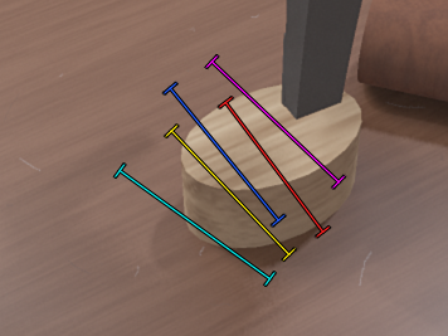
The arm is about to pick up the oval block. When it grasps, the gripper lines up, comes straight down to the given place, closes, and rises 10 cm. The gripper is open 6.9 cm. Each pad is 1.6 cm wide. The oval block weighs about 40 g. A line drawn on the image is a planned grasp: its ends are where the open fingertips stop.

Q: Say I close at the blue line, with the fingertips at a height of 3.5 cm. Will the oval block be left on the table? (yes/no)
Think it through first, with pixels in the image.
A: Open fingertips: (170, 88) and (278, 220)
Way in: clear.
Between the pads: nothing. They close 0.5 cm short of it.
Answer: yes
